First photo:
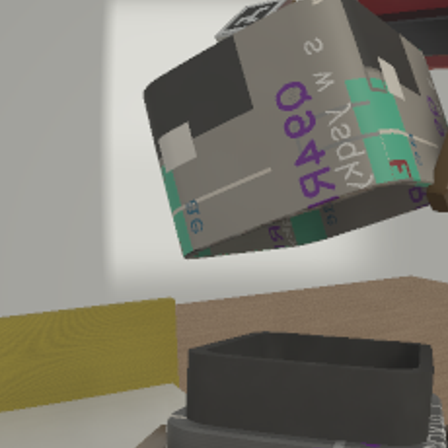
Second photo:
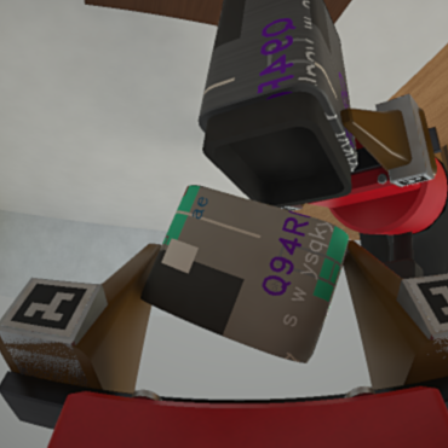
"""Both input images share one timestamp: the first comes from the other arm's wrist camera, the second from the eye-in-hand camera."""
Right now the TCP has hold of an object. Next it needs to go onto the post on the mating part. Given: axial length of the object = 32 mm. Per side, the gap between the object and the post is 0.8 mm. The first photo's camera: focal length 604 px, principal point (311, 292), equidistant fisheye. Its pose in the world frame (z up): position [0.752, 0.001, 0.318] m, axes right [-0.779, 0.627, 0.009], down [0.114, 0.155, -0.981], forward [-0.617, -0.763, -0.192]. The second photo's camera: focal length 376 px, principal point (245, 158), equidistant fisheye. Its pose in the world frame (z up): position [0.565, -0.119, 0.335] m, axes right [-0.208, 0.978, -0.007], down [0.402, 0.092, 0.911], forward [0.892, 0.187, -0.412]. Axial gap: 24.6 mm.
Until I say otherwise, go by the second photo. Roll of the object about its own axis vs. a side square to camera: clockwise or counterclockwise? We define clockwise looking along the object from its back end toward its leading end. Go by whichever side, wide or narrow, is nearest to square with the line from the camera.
Counterclockwise
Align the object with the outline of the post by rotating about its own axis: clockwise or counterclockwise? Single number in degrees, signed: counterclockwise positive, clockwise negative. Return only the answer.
17
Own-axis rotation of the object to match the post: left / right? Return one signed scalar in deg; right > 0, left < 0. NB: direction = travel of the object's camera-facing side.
-17
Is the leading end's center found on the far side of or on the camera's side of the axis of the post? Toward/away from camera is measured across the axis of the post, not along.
Camera's side
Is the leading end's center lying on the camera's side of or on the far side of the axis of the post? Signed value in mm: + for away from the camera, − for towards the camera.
-4.7
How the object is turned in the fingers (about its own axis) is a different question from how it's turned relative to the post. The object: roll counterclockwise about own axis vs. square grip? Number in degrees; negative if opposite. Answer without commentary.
12
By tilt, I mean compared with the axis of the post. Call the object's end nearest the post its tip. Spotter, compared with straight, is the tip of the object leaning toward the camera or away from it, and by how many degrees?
Toward the camera, 10°
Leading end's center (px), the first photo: (339, 221)
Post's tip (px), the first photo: (327, 347)
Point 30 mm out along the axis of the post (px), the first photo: (337, 189)
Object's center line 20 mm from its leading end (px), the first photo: (312, 127)
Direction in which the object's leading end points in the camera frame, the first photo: [0.27, 0.96, -0.01]
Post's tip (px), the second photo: (282, 172)
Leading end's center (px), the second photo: (274, 232)
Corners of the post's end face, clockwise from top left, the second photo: (195, 146), (313, 115), (355, 194), (261, 211)
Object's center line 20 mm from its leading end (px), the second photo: (251, 293)
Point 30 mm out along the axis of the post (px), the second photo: (280, 254)
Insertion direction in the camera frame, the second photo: [0.07, -0.83, 0.56]
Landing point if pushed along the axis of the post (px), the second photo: (277, 165)
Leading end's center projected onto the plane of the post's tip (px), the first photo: (332, 345)
